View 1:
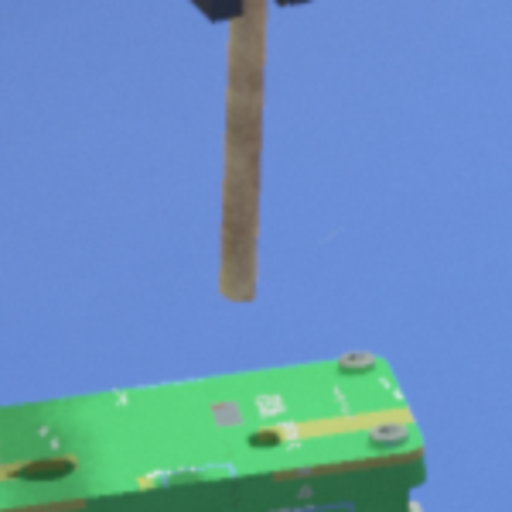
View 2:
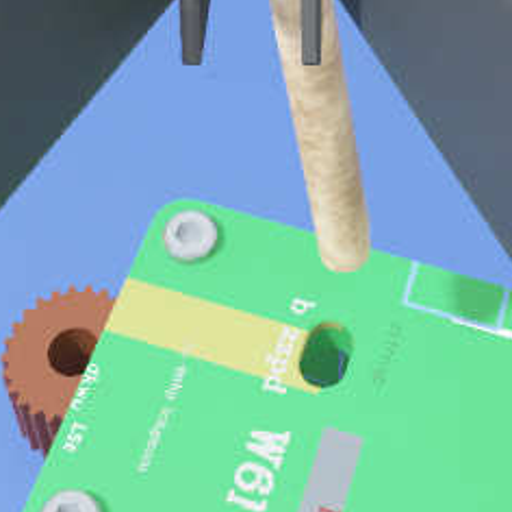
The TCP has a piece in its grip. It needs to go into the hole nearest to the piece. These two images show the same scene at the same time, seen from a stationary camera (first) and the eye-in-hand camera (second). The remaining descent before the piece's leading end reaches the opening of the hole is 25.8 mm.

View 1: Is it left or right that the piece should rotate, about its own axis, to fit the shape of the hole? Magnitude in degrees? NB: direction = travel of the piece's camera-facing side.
left, 17°

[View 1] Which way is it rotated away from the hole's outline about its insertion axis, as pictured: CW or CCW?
CCW

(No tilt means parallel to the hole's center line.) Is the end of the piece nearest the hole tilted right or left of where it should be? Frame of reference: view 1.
left

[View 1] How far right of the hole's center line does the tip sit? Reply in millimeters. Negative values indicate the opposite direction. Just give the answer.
-2.0

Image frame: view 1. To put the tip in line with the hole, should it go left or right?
right

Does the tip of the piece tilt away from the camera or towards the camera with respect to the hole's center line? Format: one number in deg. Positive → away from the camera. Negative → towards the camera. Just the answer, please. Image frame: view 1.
1

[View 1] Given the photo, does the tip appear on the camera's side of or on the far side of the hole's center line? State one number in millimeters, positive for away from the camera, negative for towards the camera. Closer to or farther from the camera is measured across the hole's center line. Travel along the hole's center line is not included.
-0.2

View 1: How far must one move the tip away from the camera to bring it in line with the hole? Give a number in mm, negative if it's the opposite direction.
0.2
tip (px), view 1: [237, 294]
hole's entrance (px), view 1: [264, 439]
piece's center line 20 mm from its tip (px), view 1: [241, 179]
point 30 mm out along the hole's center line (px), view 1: [246, 268]
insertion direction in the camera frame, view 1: [0.09, 0.97, 0.24]
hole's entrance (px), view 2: [326, 352]
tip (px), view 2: [345, 239]
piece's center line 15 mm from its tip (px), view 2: [328, 147]
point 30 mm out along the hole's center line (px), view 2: [326, 211]
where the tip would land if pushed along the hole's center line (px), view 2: [343, 357]
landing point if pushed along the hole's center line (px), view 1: [252, 440]
